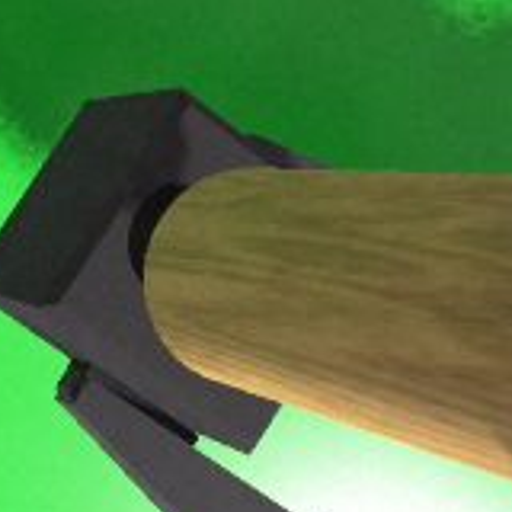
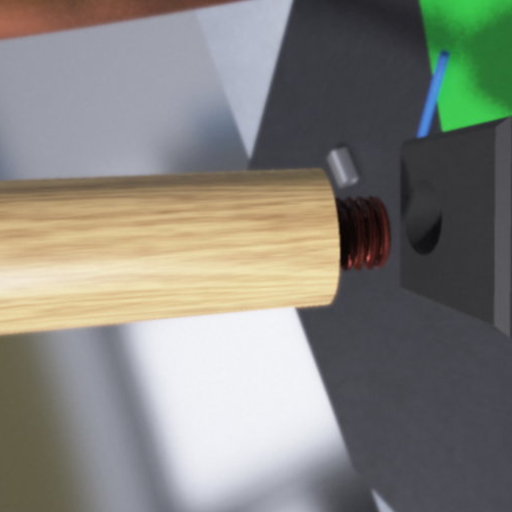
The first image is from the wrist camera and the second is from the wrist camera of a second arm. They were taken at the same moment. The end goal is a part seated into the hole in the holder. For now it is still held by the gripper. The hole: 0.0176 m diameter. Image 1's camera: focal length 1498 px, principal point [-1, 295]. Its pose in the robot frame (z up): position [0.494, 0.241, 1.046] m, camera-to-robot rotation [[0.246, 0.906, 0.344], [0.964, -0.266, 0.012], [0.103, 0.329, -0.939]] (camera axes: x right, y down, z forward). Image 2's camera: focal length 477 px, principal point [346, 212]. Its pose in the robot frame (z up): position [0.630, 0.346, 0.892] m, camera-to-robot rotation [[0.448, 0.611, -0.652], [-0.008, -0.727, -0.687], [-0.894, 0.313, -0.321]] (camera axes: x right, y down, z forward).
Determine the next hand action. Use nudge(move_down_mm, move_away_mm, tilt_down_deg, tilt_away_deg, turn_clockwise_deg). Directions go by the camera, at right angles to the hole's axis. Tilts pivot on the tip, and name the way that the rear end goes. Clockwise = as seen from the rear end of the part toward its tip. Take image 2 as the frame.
nudge(-3.2, 1.4, -2, -3, 0)
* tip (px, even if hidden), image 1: [213, 270]
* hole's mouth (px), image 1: [184, 242]
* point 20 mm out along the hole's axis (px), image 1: [243, 249]
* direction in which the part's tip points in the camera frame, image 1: [-0.21, -0.08, 0.98]
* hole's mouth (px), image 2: [421, 216]
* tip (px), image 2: [378, 232]
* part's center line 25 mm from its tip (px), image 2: [261, 239]
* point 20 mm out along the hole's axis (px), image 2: [337, 218]
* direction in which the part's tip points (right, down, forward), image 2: [0.96, -0.05, 0.28]
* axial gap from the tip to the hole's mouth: 11 mm
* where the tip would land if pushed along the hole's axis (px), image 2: [425, 230]
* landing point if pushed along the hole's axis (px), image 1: [181, 265]
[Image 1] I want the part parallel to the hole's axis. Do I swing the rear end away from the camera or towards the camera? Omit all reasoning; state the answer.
away
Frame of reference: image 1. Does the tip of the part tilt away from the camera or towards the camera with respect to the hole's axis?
away
